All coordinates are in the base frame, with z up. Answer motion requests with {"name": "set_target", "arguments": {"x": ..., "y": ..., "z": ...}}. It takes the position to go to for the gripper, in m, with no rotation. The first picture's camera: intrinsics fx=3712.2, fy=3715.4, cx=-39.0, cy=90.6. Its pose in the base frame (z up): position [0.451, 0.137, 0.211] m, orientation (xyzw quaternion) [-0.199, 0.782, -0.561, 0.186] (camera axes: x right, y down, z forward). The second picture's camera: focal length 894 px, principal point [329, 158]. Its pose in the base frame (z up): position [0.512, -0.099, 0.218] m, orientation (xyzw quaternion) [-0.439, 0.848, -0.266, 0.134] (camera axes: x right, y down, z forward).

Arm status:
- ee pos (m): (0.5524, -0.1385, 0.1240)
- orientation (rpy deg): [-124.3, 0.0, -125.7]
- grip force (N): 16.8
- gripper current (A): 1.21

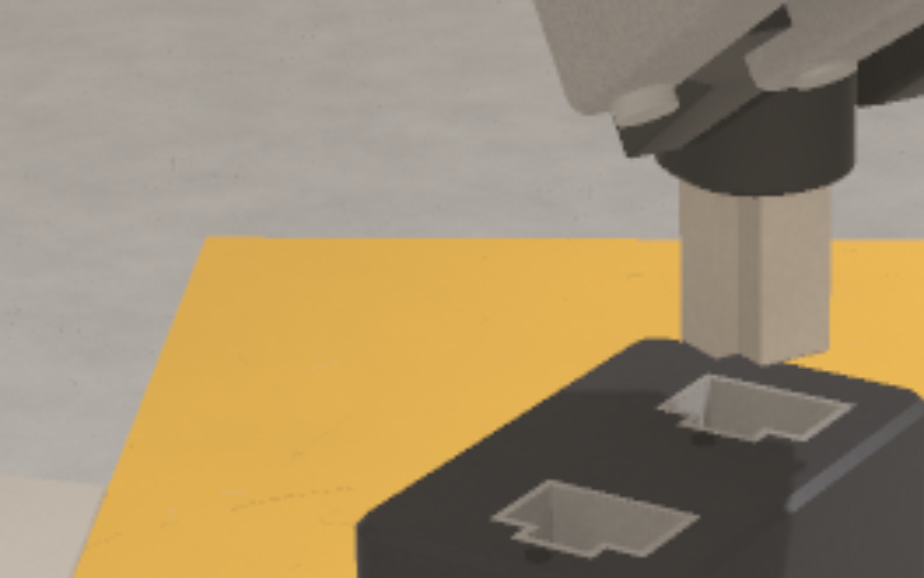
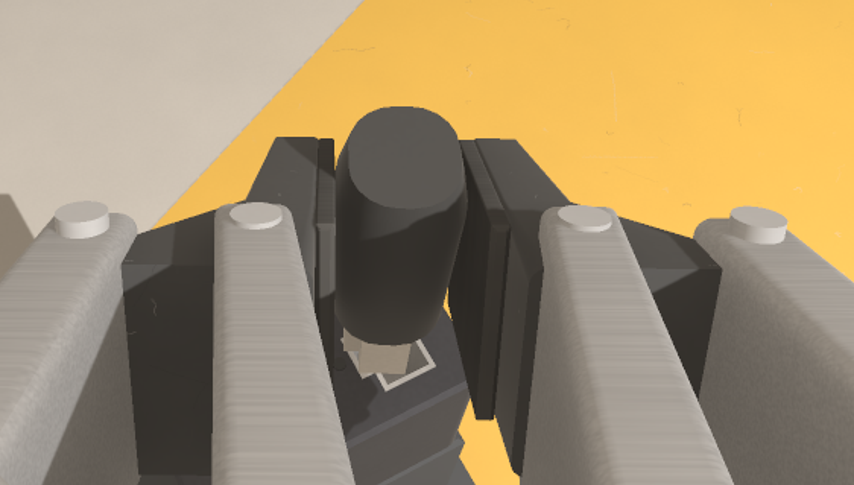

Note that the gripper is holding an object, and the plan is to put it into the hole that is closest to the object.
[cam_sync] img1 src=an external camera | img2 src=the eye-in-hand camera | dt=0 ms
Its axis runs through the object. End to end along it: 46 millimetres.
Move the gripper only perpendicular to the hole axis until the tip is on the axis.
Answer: {"name": "set_target", "arguments": {"x": 0.5534, "y": -0.1414, "z": 0.1240}}
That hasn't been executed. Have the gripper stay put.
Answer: {"name": "set_target", "arguments": {"x": 0.5524, "y": -0.1385, "z": 0.1240}}
